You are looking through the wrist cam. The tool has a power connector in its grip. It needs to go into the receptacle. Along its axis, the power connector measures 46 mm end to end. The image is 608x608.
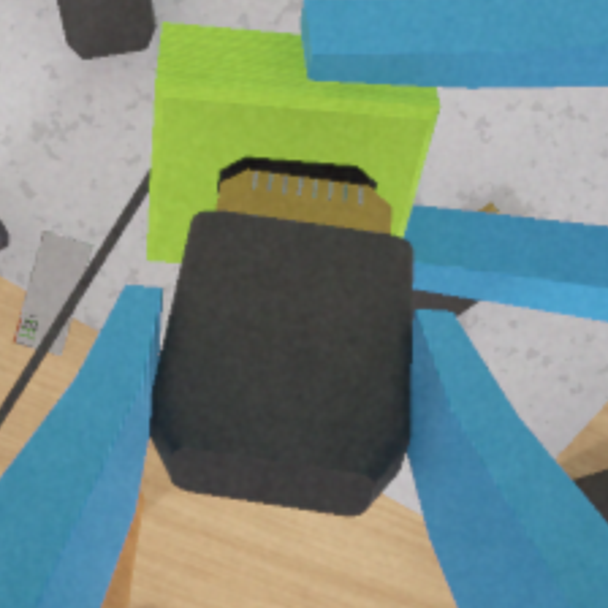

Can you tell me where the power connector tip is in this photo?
[305, 197]
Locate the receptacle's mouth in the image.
[298, 180]
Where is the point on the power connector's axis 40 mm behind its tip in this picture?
[275, 438]
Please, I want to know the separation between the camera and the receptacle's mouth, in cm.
15.8 cm
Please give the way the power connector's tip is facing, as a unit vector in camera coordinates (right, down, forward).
[0.14, -0.71, 0.69]
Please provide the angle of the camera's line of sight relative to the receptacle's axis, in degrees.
41 degrees
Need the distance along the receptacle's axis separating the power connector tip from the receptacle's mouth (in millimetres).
11.1 mm
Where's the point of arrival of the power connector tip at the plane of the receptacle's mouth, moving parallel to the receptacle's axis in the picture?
[303, 146]
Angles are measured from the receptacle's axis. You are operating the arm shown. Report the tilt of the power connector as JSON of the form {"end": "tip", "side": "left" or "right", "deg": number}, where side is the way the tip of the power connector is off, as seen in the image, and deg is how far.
{"end": "tip", "side": "right", "deg": 7}
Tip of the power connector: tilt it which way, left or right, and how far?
7° to the left
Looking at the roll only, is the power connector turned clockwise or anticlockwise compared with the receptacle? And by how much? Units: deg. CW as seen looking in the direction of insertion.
anticlockwise, 2 degrees
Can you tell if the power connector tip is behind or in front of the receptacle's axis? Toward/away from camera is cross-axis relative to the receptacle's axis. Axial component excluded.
in front
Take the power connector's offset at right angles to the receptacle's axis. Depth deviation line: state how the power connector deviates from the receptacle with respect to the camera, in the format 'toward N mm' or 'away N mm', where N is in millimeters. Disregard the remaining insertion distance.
toward 6.5 mm
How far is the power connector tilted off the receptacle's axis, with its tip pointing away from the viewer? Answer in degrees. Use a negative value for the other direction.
-1
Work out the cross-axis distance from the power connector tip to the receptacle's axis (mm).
6.6 mm
